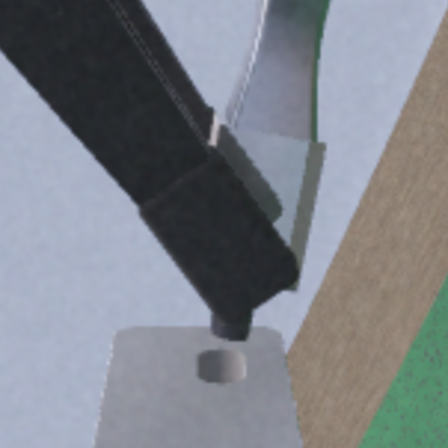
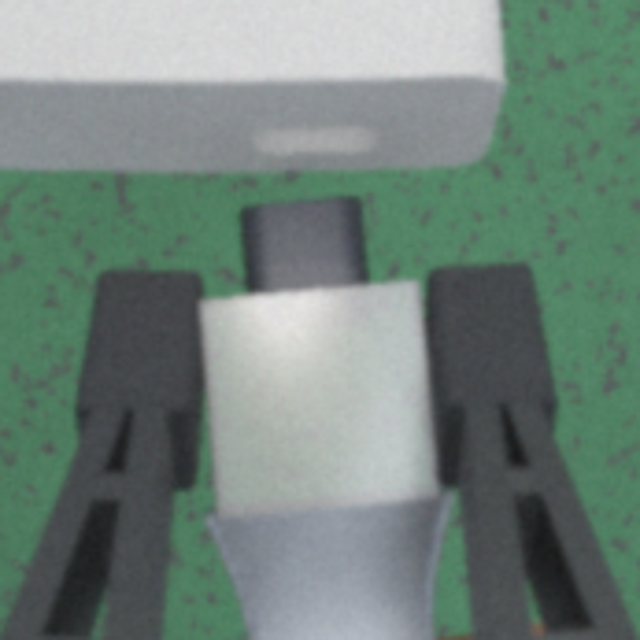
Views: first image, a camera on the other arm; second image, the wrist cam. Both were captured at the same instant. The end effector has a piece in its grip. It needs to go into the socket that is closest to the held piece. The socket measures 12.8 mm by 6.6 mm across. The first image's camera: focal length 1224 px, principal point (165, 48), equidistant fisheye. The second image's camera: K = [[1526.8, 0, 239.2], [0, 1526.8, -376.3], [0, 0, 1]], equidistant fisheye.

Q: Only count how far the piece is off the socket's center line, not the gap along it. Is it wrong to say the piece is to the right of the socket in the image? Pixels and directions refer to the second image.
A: Yes
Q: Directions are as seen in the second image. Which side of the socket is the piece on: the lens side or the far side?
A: the far side
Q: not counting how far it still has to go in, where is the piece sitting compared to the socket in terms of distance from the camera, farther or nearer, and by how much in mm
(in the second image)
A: farther, 0.9 mm
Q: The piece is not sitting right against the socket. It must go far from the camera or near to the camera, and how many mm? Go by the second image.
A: Near to the camera, by 0.9 mm.
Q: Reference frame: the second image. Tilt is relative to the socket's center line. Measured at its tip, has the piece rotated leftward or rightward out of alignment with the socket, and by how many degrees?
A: Leftward, 5°
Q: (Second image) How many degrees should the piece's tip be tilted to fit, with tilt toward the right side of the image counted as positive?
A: 5°
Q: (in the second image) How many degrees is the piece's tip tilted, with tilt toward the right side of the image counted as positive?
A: -5°
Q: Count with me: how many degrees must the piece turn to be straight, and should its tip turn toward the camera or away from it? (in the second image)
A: 11 degrees, away from the camera.
